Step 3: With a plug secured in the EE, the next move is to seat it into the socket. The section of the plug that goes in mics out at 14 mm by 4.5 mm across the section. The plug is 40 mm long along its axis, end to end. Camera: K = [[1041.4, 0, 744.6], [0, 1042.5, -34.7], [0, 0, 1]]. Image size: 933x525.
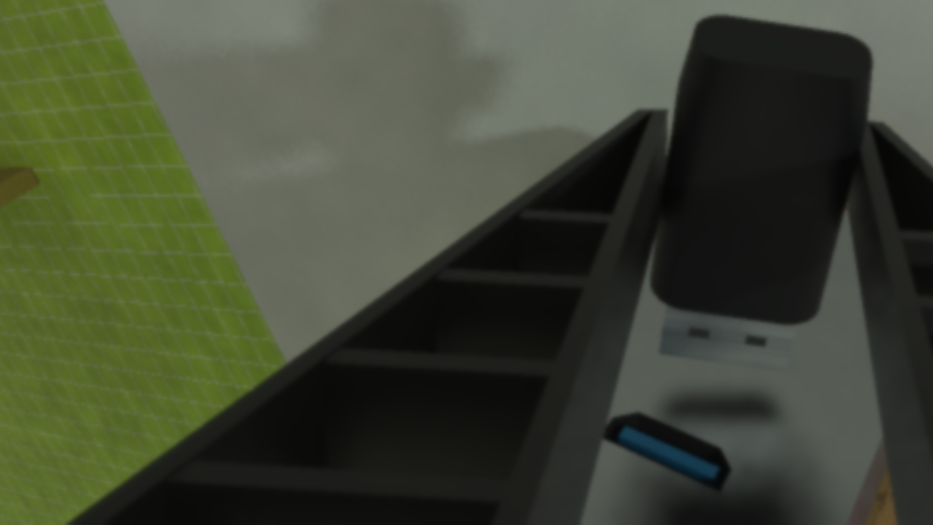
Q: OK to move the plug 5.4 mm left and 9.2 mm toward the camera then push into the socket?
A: Not yet. Swing the plug's rear end 5° left and 2° away from the camera, pivoting on its tip. Twist it 22° clockwise, as seen from its rear end. Then make that move, and push it straight in.
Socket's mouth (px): (668, 446)
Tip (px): (723, 348)
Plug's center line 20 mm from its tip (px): (750, 211)
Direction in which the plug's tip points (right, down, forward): [-0.15, 0.87, 0.48]

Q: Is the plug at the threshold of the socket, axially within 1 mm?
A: No
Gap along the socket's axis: 4.6 mm
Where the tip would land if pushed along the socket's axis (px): (721, 377)
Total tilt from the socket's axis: 6°
